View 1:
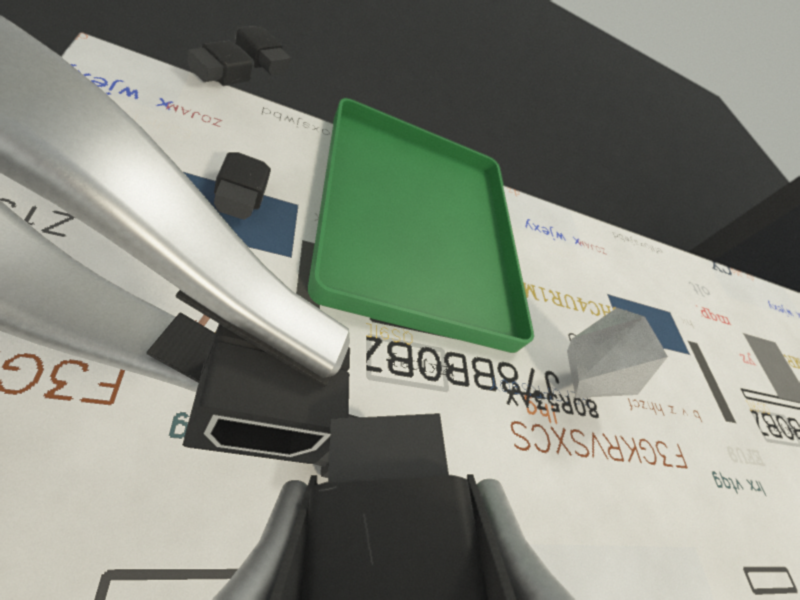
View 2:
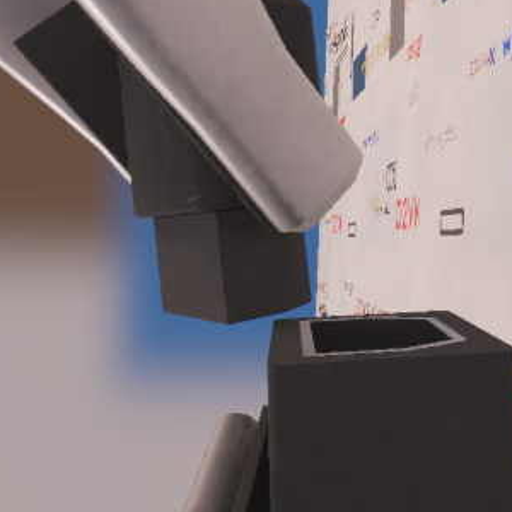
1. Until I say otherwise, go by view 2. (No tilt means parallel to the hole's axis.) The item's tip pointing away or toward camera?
away
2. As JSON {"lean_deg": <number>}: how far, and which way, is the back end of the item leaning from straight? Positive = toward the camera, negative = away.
{"lean_deg": 2}
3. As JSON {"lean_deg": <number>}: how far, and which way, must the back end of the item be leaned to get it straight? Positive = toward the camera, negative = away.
{"lean_deg": -2}
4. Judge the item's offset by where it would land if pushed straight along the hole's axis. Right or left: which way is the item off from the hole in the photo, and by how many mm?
Left, 16.6 mm
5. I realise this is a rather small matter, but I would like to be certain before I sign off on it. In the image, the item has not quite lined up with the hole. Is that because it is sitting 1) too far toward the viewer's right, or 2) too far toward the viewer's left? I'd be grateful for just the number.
2
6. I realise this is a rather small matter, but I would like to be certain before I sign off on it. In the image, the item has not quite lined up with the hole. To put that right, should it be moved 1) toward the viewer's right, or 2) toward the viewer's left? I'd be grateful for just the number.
1
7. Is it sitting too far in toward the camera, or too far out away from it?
Too far out away from it
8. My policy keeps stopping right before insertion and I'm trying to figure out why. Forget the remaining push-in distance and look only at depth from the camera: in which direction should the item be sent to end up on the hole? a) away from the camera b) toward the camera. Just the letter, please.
b
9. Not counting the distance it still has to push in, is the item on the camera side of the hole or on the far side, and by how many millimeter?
On the far side, 22.2 mm.
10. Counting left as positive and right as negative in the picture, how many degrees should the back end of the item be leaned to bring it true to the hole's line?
-5°
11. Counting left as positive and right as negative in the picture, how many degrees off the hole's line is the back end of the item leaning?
5°
